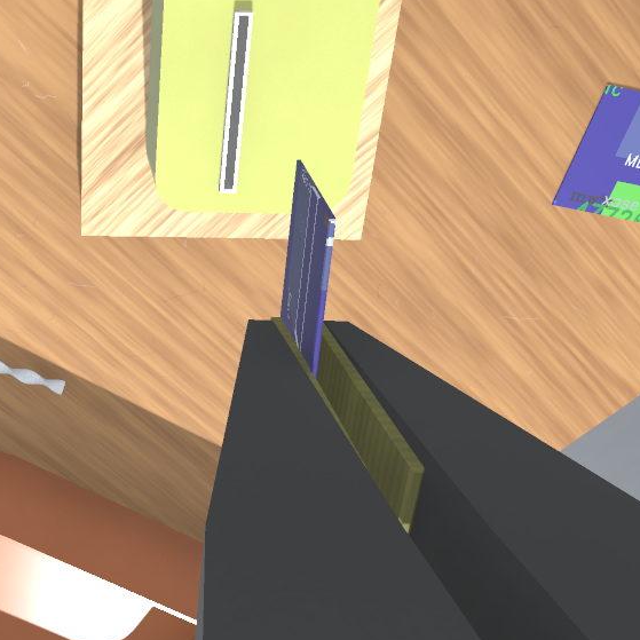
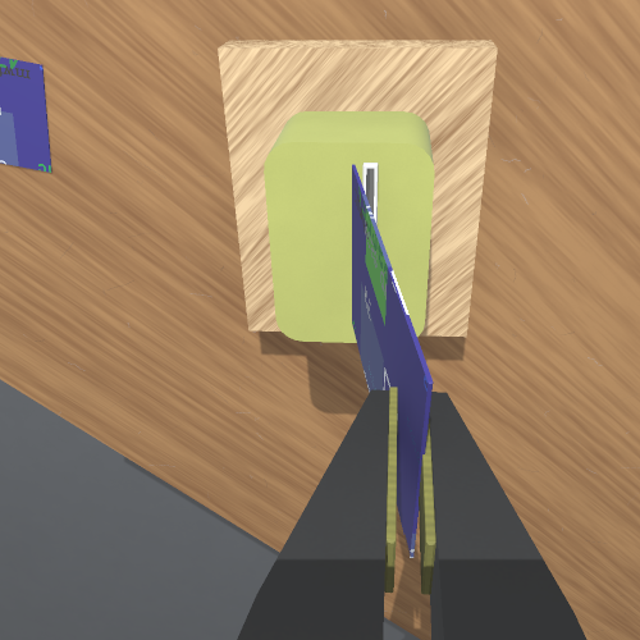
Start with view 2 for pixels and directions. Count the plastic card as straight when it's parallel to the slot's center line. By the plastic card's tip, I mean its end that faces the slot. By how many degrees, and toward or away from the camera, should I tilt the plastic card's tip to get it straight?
6 degrees, away from the camera.
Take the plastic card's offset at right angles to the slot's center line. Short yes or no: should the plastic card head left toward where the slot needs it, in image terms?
No
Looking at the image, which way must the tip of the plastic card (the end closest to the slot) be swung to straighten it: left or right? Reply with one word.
right
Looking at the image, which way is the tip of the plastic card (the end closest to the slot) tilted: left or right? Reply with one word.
left
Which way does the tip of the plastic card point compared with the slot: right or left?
Left
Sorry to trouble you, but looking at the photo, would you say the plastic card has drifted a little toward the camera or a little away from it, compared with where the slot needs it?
toward
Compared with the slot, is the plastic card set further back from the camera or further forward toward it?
Further forward
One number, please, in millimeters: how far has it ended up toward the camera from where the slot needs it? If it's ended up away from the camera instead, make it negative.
+27.5 mm
